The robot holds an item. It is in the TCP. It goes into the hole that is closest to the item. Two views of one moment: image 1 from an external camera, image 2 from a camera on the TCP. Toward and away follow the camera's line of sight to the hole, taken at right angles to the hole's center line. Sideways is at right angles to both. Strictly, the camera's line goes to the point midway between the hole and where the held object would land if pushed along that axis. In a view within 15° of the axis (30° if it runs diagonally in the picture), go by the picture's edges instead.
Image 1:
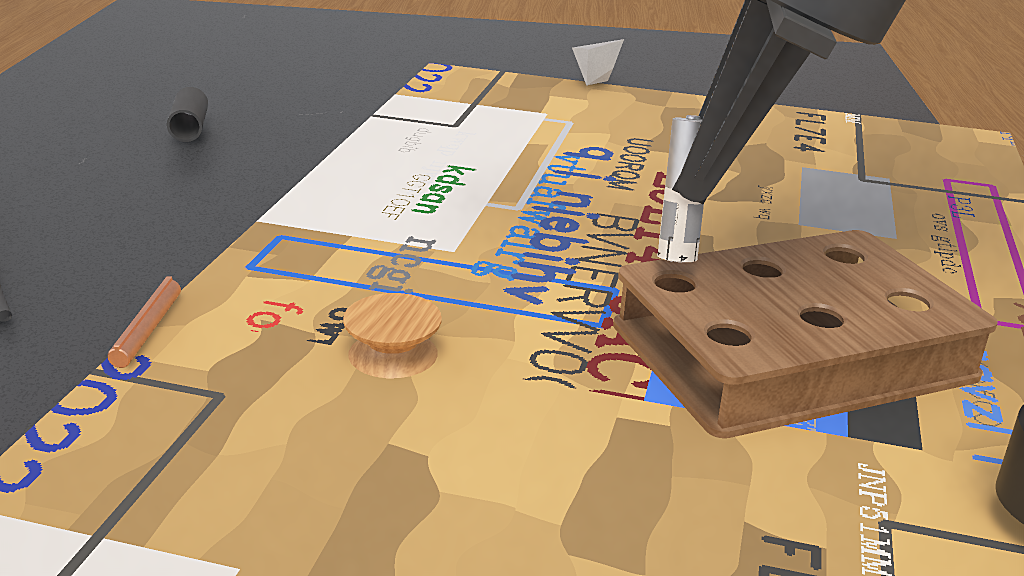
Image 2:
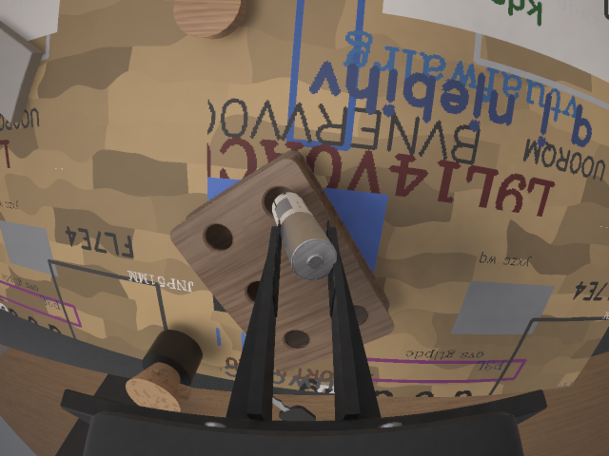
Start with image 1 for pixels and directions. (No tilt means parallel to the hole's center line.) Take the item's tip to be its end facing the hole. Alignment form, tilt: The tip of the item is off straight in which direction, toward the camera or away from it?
The tip is off straight by 16.8° toward the camera.
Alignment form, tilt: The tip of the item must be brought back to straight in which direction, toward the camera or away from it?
The tip must be brought back 16.8° away from the camera.
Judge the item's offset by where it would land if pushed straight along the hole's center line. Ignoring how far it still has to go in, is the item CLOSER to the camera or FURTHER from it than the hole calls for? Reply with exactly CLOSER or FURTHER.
FURTHER
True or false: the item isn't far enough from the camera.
False
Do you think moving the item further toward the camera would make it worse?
No
